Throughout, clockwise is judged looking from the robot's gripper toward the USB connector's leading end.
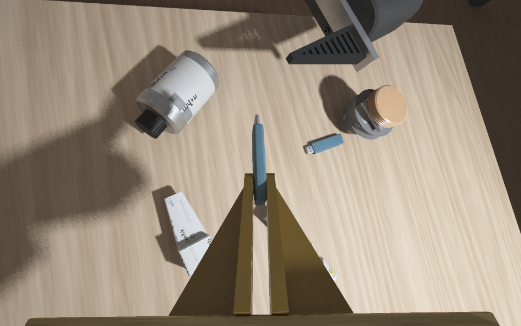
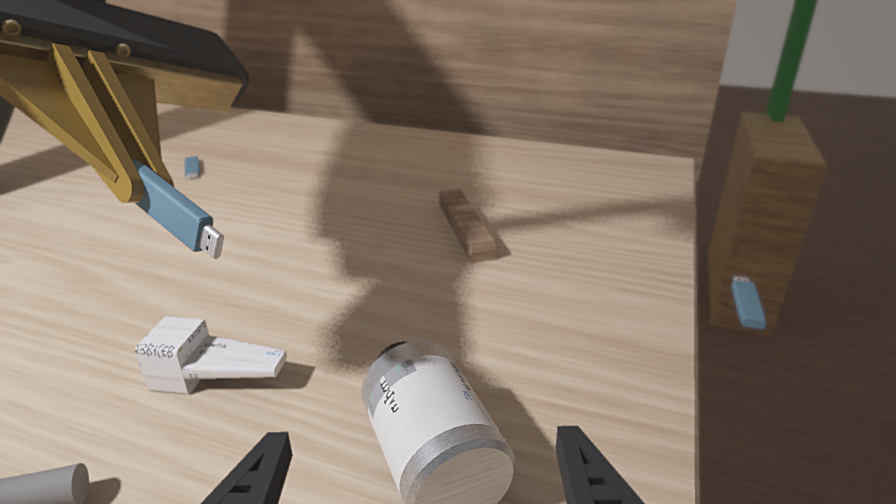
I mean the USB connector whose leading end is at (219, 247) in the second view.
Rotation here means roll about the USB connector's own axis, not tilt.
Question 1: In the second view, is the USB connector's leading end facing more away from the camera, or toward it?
Toward

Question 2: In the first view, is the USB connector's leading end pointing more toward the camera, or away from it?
Away

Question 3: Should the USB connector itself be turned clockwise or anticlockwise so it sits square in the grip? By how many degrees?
6 degrees anticlockwise
